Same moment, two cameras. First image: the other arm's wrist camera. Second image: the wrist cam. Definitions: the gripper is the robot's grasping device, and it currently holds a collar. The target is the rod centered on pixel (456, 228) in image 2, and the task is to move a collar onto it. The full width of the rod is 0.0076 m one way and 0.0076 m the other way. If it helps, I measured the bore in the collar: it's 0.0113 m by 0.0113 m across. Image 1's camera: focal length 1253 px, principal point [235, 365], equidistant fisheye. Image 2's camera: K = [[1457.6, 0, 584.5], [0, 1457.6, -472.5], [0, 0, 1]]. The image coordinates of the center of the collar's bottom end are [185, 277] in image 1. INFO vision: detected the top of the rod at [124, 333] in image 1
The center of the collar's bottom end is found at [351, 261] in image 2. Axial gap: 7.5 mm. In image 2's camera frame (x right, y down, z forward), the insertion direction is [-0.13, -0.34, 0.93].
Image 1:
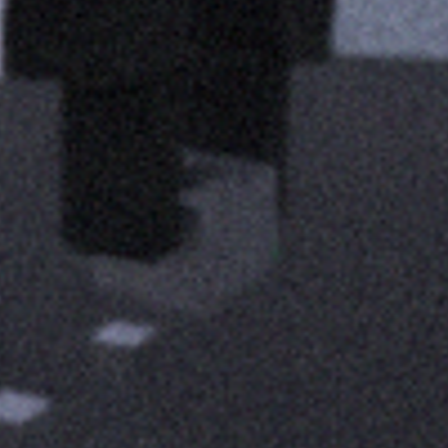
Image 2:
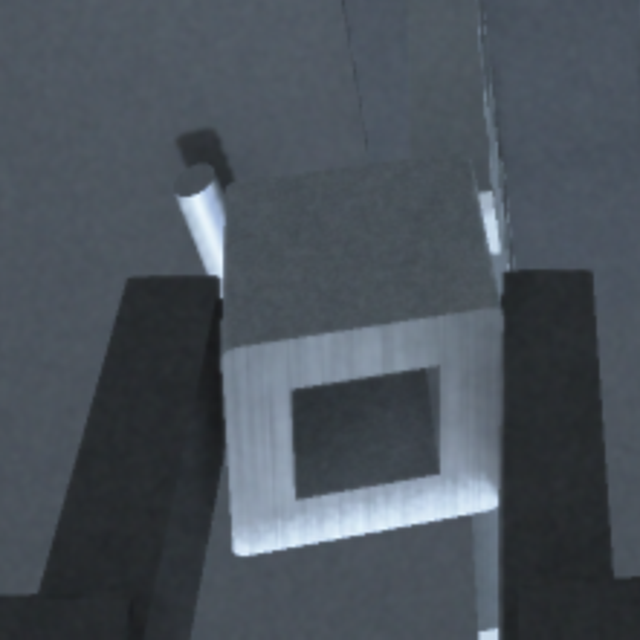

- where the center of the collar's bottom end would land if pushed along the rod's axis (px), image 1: [185, 321]
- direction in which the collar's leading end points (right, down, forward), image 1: [0.01, 0.88, 0.48]
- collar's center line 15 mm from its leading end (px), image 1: [183, 187]
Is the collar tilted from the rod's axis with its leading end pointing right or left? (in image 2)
left
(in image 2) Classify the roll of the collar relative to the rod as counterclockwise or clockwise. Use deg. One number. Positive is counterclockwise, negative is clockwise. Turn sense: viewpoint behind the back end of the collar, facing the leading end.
-7
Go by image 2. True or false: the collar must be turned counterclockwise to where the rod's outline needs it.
True
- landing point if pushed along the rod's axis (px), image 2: [353, 195]
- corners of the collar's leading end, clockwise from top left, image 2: [223, 180], [471, 148], [469, 334], [234, 372]
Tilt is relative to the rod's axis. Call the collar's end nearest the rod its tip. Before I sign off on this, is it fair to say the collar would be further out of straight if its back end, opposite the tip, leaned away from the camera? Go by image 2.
No
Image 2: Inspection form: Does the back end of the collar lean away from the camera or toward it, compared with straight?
The back end leans 2° toward the camera.
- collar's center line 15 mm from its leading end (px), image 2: [365, 410]
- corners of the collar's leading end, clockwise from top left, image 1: [91, 287], [168, 241], [277, 268], [204, 318]
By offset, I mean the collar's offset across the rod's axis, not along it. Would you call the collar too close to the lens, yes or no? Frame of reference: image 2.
Yes
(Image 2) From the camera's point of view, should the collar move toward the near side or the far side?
Toward the far side.
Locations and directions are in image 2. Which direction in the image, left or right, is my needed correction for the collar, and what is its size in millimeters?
Right, 9 mm
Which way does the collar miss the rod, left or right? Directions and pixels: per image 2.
left
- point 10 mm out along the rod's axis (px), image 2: [461, 318]
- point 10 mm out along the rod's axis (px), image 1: [123, 272]
